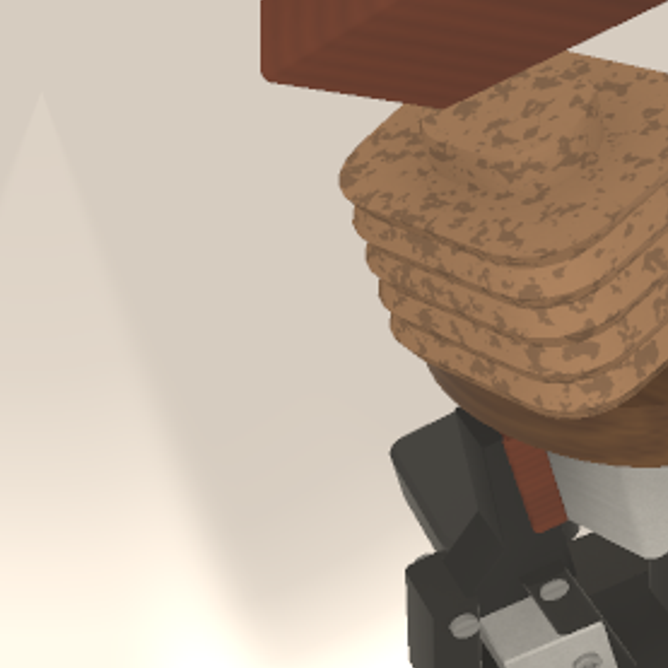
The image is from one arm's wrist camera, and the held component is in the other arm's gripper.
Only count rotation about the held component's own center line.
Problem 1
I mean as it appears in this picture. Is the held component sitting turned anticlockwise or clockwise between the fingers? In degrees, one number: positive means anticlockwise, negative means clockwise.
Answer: 23
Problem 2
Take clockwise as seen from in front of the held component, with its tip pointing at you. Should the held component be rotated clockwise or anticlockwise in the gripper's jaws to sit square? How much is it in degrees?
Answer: Clockwise, 23°
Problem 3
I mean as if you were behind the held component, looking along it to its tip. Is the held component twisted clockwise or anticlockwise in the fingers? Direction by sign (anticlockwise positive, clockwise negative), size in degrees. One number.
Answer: -23
